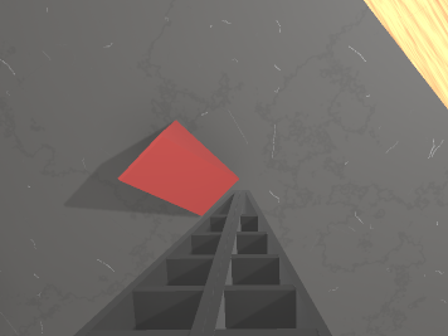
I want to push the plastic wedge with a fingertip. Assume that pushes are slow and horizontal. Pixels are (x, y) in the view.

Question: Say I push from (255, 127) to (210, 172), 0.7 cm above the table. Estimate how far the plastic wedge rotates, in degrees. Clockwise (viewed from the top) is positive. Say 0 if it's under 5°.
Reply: 20
